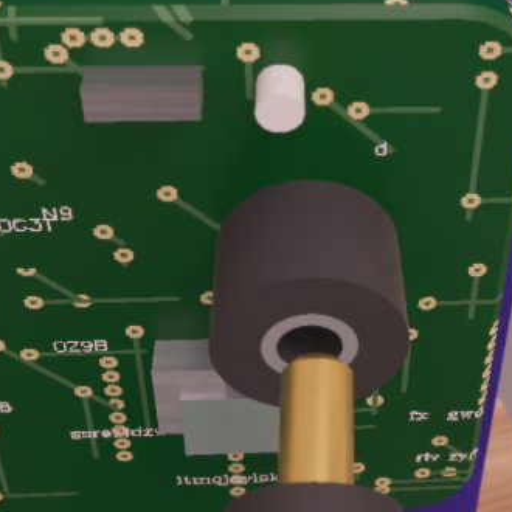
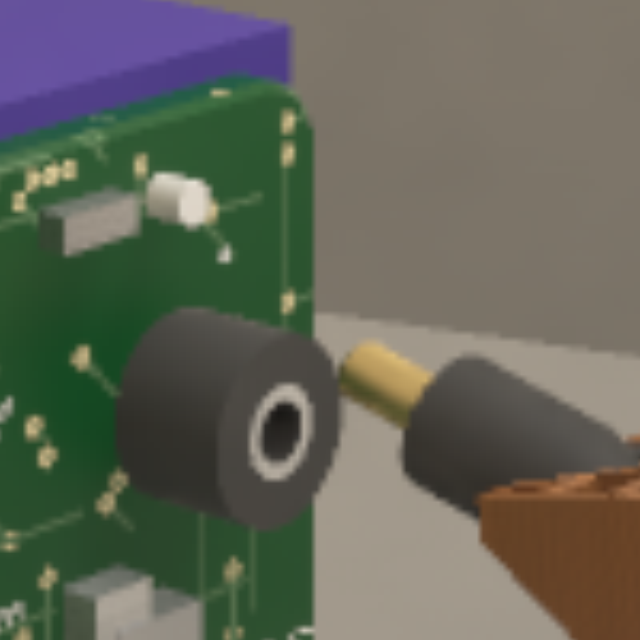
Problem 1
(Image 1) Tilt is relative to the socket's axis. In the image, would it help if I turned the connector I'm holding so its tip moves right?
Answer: No

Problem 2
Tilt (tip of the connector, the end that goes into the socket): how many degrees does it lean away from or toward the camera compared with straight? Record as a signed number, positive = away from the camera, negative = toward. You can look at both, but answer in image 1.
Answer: -12.4°

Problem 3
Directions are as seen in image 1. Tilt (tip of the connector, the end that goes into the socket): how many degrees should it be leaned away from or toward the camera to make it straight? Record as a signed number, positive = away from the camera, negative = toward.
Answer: 12.4°

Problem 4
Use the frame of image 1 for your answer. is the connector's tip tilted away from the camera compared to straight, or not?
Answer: no

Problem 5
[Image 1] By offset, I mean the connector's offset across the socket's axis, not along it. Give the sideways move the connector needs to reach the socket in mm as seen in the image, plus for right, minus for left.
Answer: -1 mm

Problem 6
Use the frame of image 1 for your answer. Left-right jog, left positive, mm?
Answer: 1 mm

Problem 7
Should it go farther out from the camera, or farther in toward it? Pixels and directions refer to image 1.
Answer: Farther out from the camera, 8 mm.

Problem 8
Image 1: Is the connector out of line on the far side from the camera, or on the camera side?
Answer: On the camera side, 8 mm.

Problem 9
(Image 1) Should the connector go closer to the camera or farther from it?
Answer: Farther
